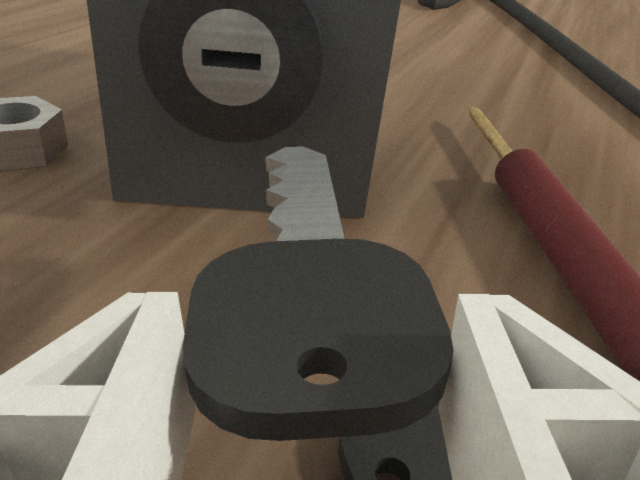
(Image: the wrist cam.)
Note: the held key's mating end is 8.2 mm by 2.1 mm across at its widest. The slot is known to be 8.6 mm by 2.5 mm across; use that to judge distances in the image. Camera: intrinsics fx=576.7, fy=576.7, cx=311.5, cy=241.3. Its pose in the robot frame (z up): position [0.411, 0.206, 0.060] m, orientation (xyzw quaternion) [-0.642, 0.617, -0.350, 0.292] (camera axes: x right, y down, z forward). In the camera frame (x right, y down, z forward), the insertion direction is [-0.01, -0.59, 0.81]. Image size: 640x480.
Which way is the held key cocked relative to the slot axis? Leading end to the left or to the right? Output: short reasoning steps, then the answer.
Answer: Leading end at [294, 153]
30 mm back along its center line: [310, 286]
If it were straight, that would be at [288, 296]
The difference has a component of 19.4 px to the right
At about 10.23 px/mm, that's 19.4 / 10.23 = 1.9 mm
Its tail end leans asin(1.9 / 30) = 4° that way, so its leading end points to the left
=> Left
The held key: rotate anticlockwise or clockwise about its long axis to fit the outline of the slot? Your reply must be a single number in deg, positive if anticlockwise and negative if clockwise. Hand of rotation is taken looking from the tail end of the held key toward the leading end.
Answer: -5
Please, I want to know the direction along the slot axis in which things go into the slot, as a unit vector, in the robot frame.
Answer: [1.00, 0.00, 0.00]
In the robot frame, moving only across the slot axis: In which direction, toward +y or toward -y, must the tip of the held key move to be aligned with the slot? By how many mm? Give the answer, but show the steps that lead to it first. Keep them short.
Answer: Move to the right ≈ -11.0 mm, along [0.00, -0.99, -0.11]
Move further from the camera ≈ -7.3 mm, along [0.00, 0.11, -0.99]
y: -11.0 × -0.99 + -7.3 × 0.11 = 10.1 mm
=> 10.1 mm +y
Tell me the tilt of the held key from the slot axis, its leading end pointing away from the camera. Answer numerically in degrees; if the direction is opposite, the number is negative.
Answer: 3
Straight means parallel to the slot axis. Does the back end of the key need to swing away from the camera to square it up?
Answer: Yes
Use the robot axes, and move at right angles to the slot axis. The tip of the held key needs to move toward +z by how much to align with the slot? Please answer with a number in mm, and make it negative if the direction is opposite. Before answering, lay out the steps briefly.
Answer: Move to the right ≈ -11.0 mm, along [0.00, -0.99, -0.11]
Move further from the camera ≈ -7.3 mm, along [0.00, 0.11, -0.99]
z: -11.0 × -0.11 + -7.3 × -0.99 = 8.4 mm
=> 8.4
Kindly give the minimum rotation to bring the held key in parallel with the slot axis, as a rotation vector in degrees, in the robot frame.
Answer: [0, -3, -4]
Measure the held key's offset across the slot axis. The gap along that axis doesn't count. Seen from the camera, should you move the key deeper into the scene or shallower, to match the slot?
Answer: Shallower
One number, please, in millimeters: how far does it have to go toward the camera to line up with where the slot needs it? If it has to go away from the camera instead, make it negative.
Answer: +7.3 mm
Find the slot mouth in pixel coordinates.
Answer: [231, 59]
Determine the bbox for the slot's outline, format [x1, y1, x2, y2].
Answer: [201, 48, 261, 70]
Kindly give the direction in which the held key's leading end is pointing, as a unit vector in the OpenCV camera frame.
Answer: [-0.08, -0.56, 0.83]
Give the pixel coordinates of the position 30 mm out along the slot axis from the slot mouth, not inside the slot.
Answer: [200, 155]
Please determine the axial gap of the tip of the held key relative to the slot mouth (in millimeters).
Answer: 11.4
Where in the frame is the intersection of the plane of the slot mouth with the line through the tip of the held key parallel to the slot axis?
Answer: [295, 119]
